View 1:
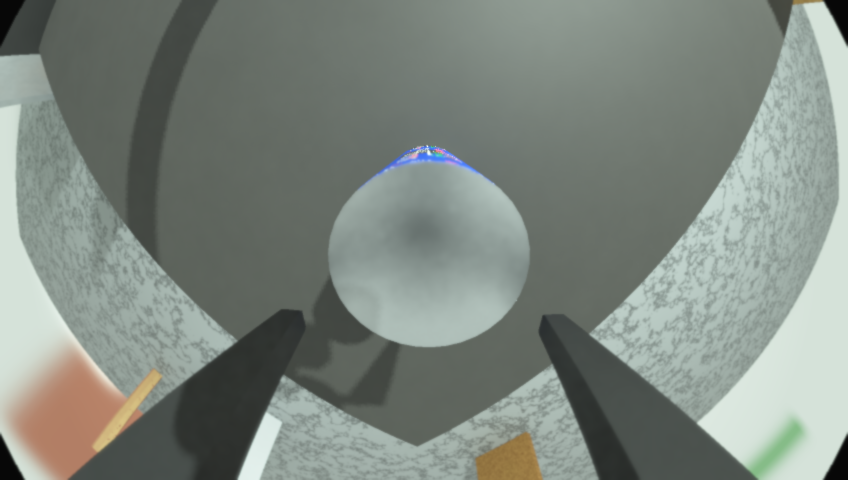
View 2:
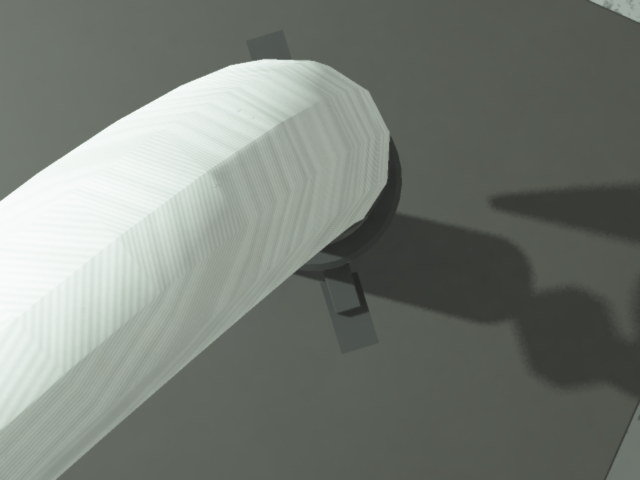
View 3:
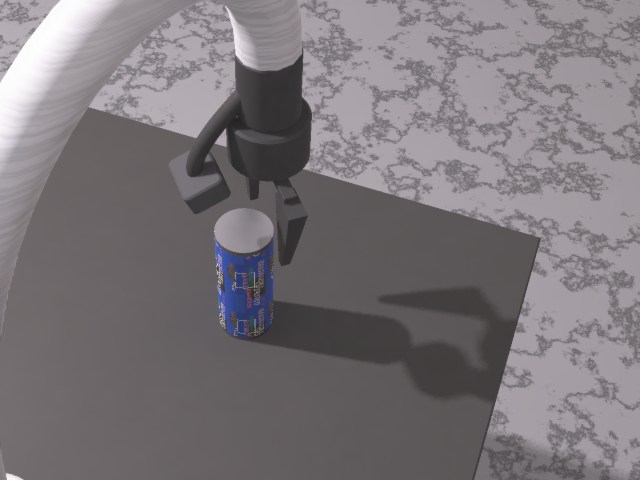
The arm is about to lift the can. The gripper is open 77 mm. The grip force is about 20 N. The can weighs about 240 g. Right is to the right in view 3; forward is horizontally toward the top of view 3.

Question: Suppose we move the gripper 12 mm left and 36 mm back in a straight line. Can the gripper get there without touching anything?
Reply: No.
